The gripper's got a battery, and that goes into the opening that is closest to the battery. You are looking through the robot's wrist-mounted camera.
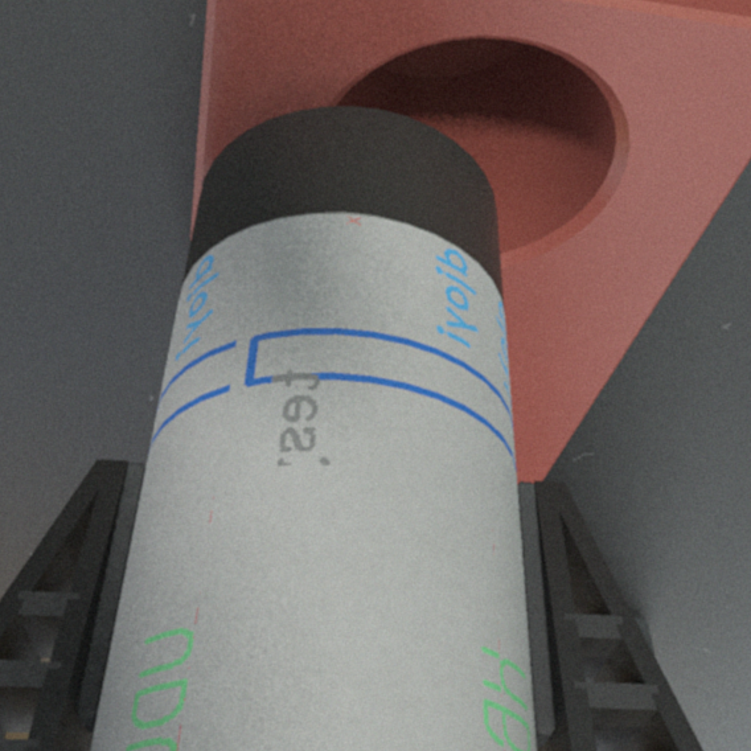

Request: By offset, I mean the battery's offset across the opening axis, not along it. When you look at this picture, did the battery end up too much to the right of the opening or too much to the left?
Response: left

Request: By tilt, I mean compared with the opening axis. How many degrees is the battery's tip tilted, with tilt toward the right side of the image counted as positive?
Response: 3.8°

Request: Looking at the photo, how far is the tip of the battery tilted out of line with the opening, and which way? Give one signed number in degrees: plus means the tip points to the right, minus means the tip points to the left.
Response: 3.8°

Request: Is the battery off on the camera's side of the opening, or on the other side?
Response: the other side
